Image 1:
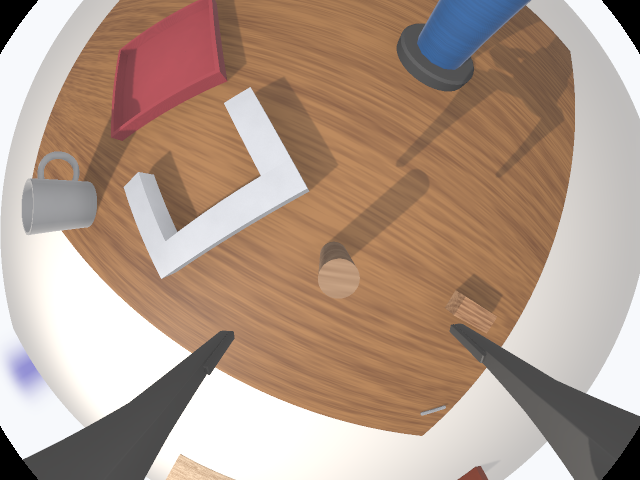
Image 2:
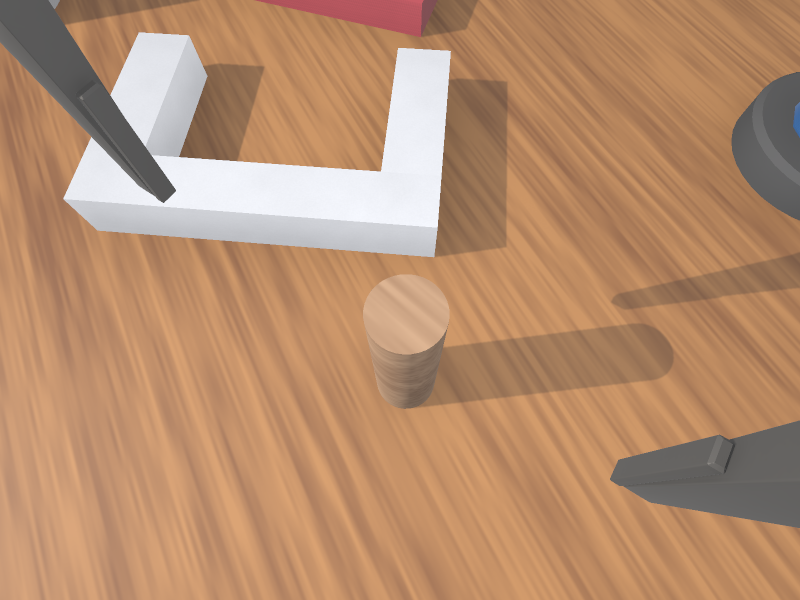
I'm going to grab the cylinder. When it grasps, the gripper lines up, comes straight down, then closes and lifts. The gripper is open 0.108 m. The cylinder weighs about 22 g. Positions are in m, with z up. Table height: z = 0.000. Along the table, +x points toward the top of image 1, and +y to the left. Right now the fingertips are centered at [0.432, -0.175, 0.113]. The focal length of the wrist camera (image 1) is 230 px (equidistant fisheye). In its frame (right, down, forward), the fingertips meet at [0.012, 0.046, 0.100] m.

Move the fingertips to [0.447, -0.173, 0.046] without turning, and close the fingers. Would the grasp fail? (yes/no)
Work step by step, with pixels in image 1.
Open fingertips: [262, 270] and [406, 268]
Their height above the table: 0.046 m
Way in: clear.
The fingers overlap it by 0.031 m from their tips.
Width at the pads: 0.024 m
Once gripped, the pads press on it about 5° from head-on.
Weight: about 22 g
Center of mass: [335, 264], 0.003 m horizontally from the middle of where it's gripped
The pads can hold that.
Answer: no

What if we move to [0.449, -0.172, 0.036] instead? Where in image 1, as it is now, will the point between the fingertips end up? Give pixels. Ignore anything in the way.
[333, 265]

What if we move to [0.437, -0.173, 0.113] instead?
[342, 329]

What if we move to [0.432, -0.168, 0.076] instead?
[329, 307]

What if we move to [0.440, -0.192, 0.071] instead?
[366, 291]

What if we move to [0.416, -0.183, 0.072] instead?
[351, 326]

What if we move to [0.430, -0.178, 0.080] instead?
[345, 313]

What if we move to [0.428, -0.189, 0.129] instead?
[382, 363]

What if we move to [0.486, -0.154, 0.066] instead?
[306, 216]
